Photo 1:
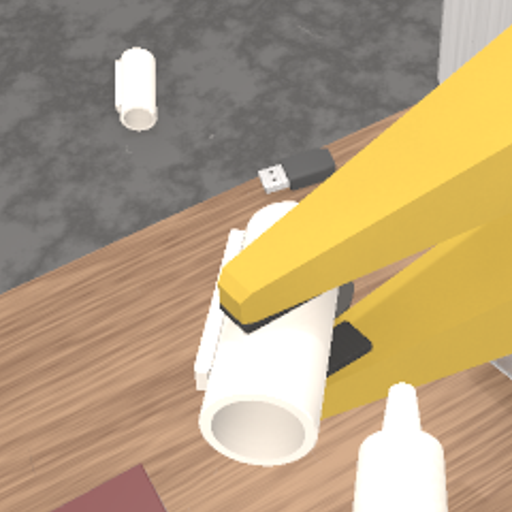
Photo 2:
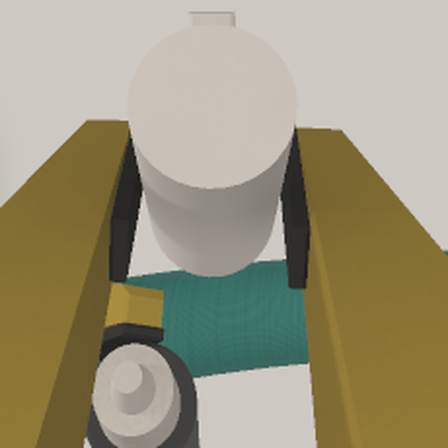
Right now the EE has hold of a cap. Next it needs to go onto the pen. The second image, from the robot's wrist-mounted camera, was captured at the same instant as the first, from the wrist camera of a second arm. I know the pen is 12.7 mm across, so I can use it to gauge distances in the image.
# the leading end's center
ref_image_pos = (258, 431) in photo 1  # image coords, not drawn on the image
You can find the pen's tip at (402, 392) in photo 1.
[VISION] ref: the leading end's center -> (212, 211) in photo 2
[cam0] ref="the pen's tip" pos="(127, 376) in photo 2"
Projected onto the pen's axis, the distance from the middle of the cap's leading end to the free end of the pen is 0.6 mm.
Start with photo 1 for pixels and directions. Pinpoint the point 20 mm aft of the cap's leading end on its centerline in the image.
(277, 333)

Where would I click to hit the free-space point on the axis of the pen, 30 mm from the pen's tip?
(404, 251)

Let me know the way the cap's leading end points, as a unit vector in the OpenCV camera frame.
[-0.05, 0.68, -0.73]

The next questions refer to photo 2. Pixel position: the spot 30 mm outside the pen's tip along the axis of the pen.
(108, 331)

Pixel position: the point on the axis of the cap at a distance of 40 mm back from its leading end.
(212, 112)

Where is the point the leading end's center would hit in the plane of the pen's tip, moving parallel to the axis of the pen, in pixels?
(212, 212)

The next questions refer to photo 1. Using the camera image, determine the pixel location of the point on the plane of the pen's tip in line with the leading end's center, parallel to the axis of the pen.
(257, 434)

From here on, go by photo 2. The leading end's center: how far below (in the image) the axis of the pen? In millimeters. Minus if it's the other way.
-21.1

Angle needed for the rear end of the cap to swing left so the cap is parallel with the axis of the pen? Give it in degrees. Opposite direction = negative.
-0.5

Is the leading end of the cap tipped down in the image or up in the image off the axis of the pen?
up

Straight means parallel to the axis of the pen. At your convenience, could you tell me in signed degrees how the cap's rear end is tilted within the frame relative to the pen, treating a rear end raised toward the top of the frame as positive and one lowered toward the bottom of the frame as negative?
-2.1°
